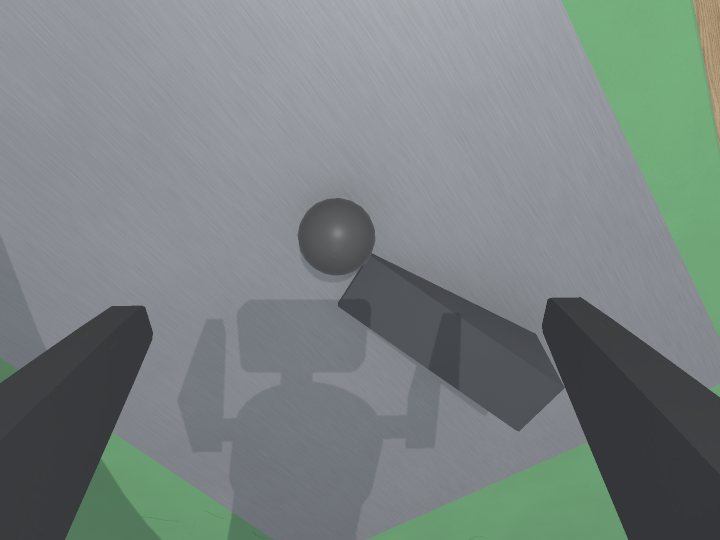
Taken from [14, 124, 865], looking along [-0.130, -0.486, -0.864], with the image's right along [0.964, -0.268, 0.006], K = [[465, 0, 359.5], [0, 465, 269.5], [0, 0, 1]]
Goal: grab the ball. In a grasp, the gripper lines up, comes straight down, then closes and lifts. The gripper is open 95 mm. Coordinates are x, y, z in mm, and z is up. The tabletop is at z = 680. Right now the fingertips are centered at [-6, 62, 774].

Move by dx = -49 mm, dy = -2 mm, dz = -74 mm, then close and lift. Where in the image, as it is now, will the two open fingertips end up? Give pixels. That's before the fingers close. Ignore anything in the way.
[111, 240] and [352, 235]

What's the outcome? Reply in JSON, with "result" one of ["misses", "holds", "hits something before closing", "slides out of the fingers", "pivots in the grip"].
{"result": "hits something before closing"}
